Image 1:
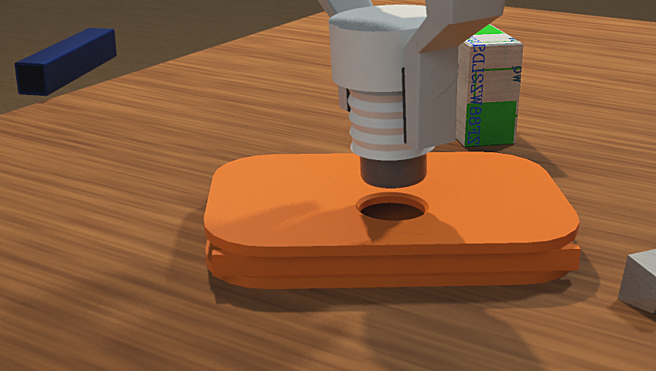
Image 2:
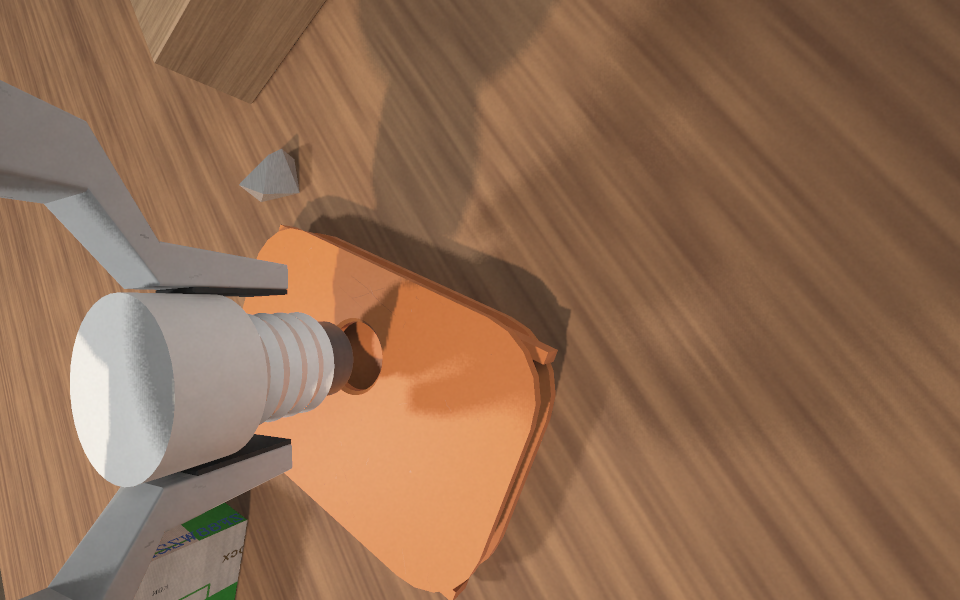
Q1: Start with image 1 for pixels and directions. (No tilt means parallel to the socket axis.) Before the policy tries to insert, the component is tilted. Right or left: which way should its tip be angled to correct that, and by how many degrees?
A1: Left, 3 degrees
